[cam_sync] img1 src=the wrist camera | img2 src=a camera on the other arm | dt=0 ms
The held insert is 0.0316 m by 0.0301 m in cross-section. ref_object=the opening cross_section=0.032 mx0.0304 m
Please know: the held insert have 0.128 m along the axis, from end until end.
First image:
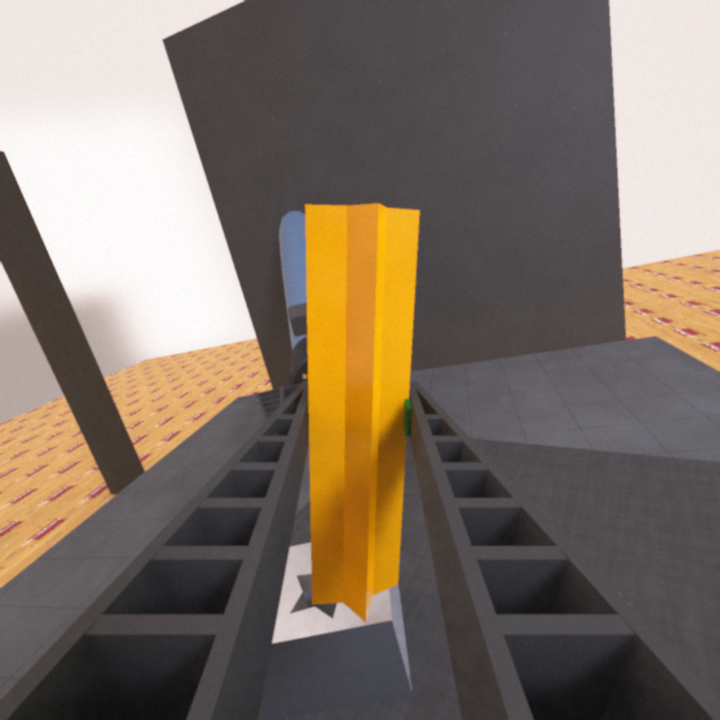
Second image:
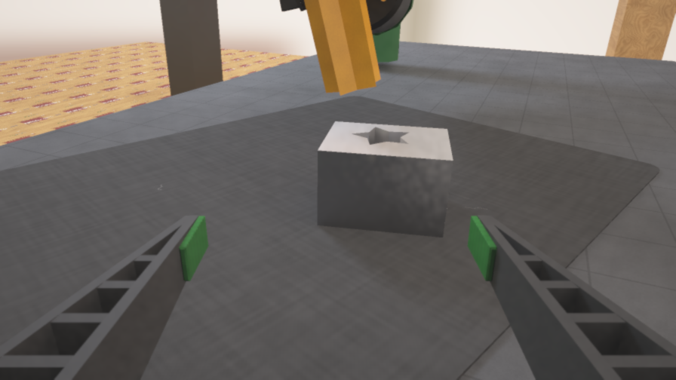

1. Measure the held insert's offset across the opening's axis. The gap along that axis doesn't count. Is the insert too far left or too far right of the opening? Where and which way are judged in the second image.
left
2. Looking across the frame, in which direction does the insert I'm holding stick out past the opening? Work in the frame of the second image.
To the left.
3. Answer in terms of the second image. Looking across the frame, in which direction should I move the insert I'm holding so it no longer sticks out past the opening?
To the right.
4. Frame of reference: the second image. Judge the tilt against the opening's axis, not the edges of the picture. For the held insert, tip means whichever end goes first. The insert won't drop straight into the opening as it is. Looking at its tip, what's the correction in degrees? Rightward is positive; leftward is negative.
-14°
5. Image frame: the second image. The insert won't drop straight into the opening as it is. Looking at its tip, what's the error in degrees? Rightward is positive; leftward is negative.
+14°
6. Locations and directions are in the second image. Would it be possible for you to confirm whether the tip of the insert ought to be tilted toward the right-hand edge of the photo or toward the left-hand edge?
It ought to be tilted toward the left-hand edge.
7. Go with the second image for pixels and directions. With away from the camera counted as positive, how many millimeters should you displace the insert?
-22.3 mm
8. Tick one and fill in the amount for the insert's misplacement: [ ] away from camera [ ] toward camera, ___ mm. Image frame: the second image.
Away from camera, 22.3 mm
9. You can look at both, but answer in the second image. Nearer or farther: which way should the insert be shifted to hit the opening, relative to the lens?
Nearer
